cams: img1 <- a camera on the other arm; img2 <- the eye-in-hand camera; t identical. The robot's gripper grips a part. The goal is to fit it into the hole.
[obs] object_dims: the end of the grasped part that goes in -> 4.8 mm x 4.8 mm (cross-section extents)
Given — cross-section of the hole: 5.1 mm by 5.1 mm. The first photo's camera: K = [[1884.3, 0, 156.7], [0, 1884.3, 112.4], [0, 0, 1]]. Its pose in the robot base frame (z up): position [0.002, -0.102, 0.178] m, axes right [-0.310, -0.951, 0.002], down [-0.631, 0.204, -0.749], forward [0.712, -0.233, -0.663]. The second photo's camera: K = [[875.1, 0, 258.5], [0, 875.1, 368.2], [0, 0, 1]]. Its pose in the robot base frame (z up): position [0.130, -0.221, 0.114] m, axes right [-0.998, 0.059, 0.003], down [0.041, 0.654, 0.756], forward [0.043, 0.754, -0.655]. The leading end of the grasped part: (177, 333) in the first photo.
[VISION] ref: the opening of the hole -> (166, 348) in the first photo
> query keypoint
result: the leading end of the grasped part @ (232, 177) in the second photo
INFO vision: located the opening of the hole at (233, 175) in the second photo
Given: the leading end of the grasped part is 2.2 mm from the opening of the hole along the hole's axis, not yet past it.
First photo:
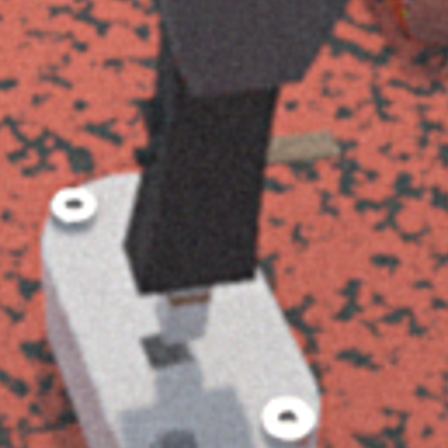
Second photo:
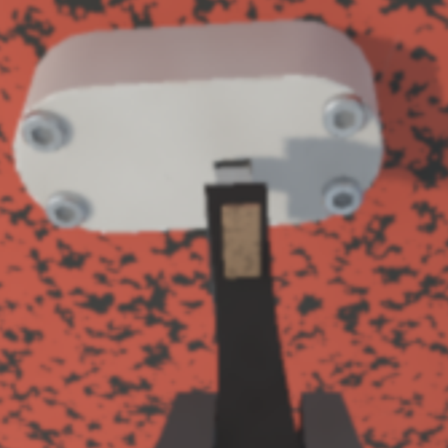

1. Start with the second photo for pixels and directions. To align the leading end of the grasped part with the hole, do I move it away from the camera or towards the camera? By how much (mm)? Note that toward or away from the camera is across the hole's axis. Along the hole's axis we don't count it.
Away, 1.4 mm
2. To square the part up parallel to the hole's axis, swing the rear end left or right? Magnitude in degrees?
Left, 3 deg
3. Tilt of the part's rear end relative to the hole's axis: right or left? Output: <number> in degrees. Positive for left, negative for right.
-3
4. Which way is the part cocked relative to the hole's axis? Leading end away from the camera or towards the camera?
Away
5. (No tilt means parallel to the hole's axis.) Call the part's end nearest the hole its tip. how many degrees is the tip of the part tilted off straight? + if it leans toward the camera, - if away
-5°
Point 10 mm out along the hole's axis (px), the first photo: (166, 288)
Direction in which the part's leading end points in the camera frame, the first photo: [-0.09, 0.72, 0.69]
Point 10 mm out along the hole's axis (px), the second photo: (232, 222)
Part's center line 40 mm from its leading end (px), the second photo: (249, 387)
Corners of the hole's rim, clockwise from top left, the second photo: (213, 161), (250, 159), (253, 189), (216, 191)
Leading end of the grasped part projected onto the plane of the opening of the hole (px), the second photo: (232, 167)
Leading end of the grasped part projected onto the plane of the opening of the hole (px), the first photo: (177, 346)
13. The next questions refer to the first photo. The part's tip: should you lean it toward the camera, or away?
toward
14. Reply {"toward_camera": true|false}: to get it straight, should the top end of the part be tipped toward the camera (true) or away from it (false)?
{"toward_camera": false}
